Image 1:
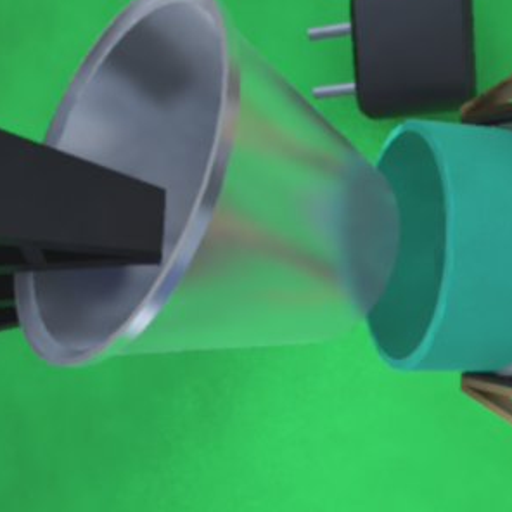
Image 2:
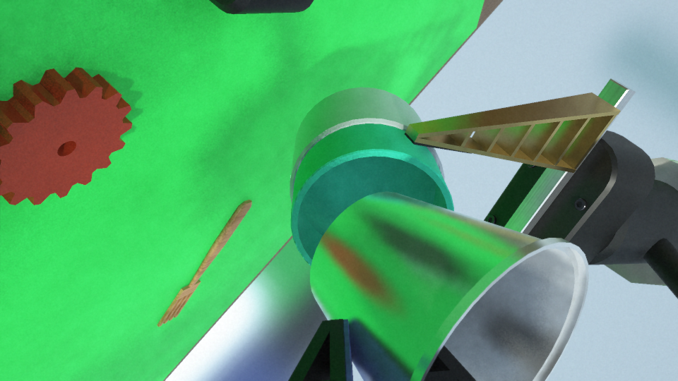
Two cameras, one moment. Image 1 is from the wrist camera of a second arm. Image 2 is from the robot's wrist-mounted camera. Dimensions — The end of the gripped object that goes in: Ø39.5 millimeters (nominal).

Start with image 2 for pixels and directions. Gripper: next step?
Tilt the gripped object's back end 33° left and 6° closer to the camera, pivoting on its leading end. Move the gripped object 2.8 mm right. Then guide it straight in.
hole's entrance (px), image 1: (396, 244)
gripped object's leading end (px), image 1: (321, 247)
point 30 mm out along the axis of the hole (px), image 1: (253, 237)
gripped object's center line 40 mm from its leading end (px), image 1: (153, 184)
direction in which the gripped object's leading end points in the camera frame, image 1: [0.68, 0.25, 0.69]
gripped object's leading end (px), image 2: (367, 254)
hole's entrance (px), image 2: (372, 224)
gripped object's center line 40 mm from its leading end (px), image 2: (474, 338)
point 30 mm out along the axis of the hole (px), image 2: (382, 286)
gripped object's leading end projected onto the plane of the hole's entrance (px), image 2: (363, 224)
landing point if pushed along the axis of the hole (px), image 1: (391, 250)
